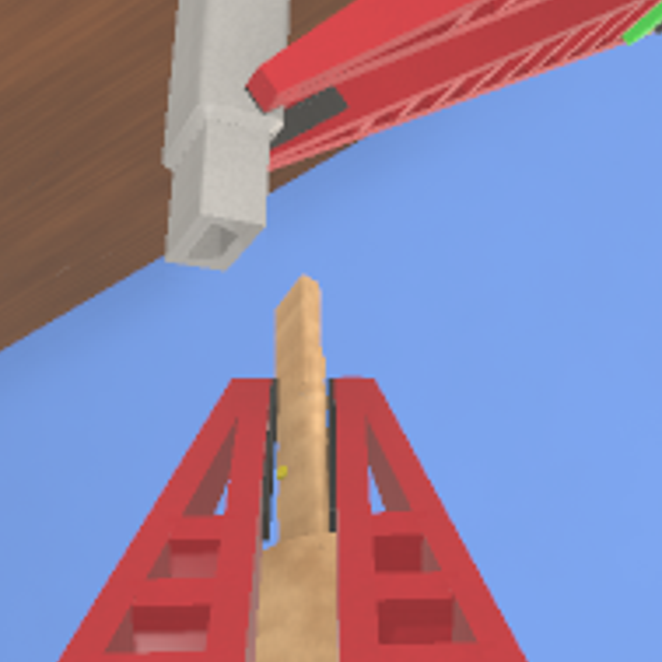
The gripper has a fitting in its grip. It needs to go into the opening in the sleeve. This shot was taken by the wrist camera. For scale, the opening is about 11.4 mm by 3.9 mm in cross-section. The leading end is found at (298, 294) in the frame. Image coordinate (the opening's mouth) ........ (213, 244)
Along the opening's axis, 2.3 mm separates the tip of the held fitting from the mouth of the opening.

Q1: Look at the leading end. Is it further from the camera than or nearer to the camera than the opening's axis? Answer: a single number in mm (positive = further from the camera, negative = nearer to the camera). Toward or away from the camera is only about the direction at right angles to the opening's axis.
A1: +9.4

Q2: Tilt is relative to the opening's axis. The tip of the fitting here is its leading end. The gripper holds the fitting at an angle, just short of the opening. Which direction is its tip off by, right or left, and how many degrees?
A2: Left, 3 degrees

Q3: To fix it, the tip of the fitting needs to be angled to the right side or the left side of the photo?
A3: It needs to be angled to the right side.
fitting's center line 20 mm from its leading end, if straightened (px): (292, 453)

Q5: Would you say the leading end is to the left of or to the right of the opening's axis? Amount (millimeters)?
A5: right, 10.7 mm

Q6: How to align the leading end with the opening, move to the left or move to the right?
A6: left
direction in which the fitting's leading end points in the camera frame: [-0.08, -0.83, 0.55]

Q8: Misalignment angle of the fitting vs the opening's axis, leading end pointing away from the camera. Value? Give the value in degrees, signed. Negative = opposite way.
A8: +7

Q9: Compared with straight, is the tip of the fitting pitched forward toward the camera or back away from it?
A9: The tip is pitched back away from the camera.
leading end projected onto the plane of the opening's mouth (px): (299, 276)
